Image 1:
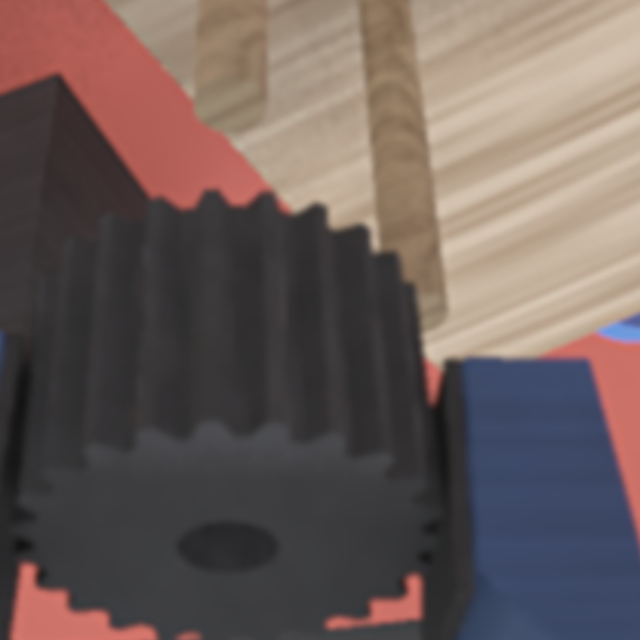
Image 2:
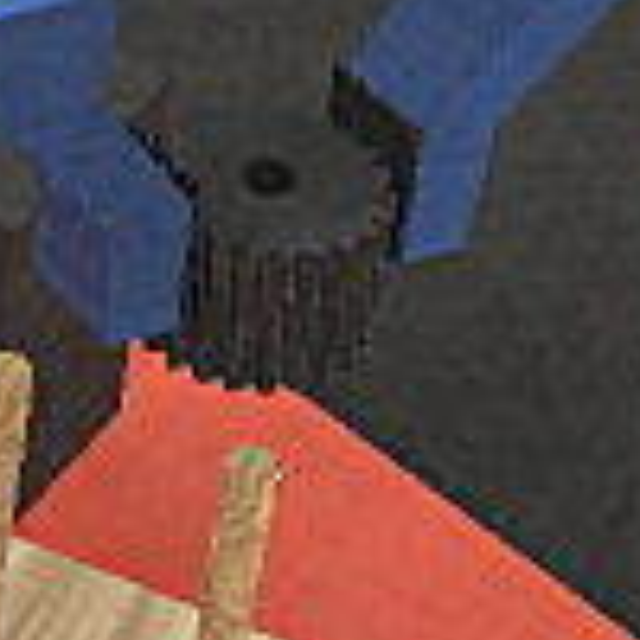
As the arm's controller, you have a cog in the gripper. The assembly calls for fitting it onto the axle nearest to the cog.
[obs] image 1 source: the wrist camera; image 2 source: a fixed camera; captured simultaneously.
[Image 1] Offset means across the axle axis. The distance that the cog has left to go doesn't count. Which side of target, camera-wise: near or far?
Far.

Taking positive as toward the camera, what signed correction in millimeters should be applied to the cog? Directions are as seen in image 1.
+5.2 mm
